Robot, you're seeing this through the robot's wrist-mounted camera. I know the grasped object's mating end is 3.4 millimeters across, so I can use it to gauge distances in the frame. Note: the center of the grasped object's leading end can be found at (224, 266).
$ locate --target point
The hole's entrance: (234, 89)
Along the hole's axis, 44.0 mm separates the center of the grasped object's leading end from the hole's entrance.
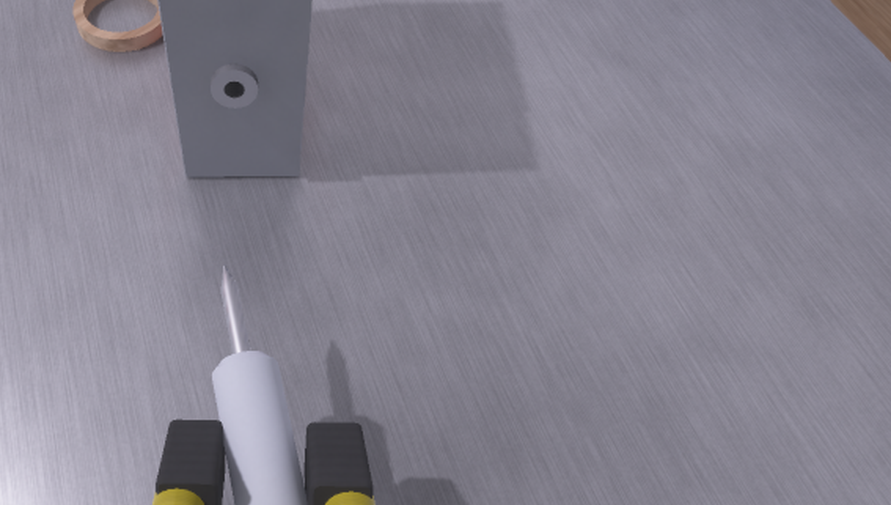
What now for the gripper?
Tilt the grasped object's tail end 11° left and 7° closer to the camera, pivoting on its tip. Shift the grasped object 1.7 mm right and 2.1 mm closer to the camera. Then guide it straight in.
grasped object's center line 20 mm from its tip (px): (244, 364)
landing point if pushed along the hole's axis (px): (226, 97)
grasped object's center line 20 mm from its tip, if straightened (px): (223, 361)
